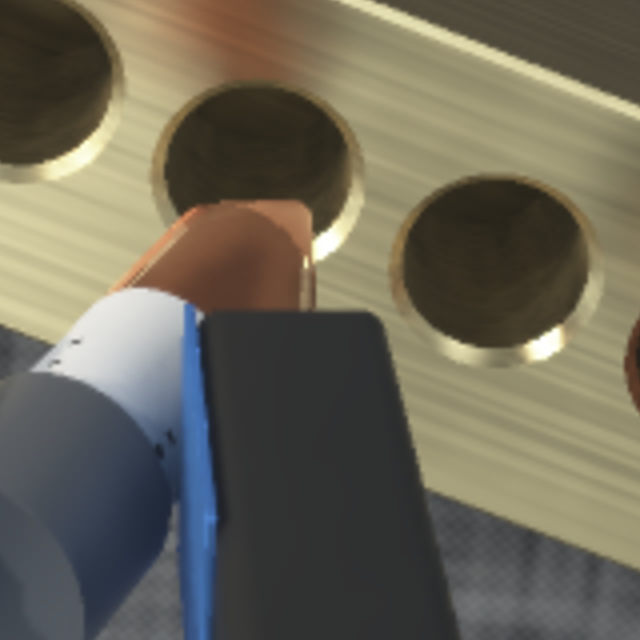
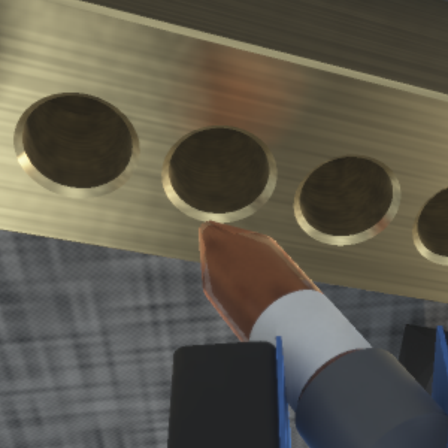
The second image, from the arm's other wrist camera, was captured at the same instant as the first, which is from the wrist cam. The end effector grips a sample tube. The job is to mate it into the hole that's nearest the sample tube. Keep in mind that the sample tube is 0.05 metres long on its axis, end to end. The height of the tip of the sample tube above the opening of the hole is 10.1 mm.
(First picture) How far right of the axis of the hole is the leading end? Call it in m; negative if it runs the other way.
0.0028
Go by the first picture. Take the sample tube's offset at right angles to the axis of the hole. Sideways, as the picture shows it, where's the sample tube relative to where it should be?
Too far right
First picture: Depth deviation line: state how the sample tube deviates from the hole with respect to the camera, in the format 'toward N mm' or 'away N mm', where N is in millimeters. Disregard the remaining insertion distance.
toward 1.9 mm
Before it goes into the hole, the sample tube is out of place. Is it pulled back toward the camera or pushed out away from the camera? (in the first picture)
Pulled back
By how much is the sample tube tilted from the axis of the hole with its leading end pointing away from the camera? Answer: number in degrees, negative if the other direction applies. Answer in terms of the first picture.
1
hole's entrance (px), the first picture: (258, 178)
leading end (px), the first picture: (293, 218)
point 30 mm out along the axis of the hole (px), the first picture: (254, 384)
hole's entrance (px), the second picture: (220, 176)
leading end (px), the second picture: (208, 229)
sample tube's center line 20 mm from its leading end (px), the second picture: (274, 309)
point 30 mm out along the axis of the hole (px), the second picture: (237, 308)
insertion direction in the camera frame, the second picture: [-0.18, -0.71, 0.68]
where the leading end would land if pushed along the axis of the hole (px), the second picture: (203, 189)
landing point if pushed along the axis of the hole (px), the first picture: (293, 156)
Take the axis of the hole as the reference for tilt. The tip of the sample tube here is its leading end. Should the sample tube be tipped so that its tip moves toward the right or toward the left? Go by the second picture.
Its tip should move toward the right.
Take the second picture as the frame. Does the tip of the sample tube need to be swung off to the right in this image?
Yes.
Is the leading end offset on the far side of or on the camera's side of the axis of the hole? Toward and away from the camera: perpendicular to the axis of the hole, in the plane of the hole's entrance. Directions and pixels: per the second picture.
far side
